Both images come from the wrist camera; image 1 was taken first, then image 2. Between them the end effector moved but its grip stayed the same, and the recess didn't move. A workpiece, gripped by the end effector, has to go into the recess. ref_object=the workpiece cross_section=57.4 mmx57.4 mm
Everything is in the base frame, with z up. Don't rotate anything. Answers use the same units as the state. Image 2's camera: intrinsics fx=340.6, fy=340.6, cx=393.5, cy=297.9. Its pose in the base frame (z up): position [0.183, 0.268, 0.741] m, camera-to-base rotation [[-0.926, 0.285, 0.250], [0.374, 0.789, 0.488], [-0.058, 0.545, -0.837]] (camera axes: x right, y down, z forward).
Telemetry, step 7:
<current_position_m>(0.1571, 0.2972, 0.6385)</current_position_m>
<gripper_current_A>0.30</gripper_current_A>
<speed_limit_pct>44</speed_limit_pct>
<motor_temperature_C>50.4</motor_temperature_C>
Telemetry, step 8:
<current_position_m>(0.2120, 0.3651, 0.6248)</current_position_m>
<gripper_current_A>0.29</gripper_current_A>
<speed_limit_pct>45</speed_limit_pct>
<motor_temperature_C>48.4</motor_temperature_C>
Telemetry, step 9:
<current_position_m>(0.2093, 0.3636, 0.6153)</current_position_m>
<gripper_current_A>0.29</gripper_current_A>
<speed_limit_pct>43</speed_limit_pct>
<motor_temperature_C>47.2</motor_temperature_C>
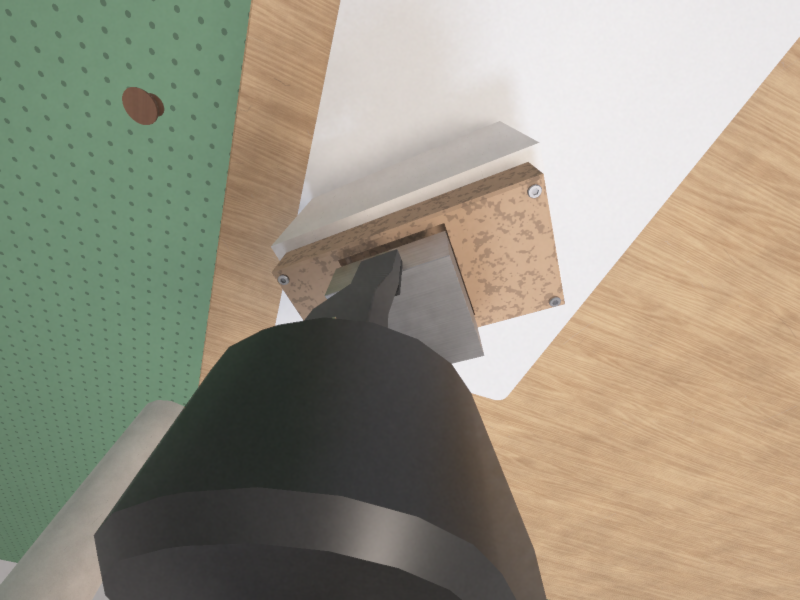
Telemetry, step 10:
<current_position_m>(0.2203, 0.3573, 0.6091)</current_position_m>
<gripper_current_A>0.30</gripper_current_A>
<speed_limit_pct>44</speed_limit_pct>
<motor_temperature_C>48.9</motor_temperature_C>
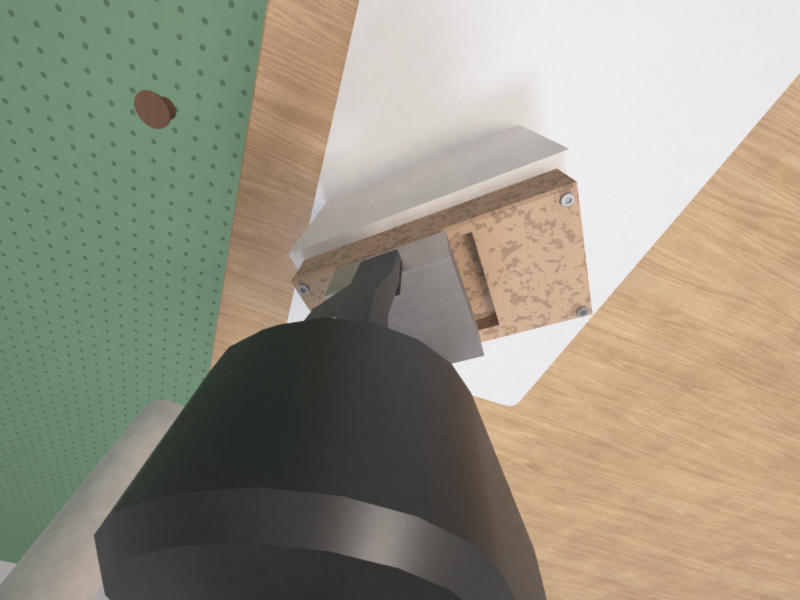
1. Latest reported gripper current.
0.30 A
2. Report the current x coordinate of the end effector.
0.2203 m
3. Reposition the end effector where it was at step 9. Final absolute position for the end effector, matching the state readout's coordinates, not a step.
(0.2093, 0.3636, 0.6153)
